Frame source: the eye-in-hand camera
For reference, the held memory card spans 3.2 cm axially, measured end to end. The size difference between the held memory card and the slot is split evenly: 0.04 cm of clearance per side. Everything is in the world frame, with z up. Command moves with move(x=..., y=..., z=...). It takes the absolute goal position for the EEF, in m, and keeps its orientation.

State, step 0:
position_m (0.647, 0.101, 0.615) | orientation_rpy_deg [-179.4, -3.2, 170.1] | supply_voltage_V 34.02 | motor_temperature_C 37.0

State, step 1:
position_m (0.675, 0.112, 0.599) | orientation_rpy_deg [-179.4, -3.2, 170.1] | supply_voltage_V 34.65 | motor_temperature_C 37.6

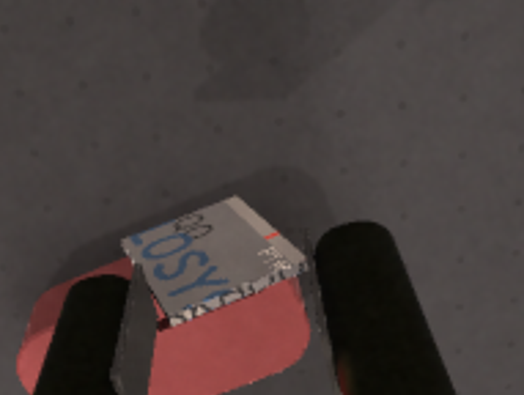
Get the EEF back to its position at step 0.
move(x=0.647, y=0.101, z=0.615)
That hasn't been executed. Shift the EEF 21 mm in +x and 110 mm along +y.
move(x=0.696, y=0.222, z=0.599)
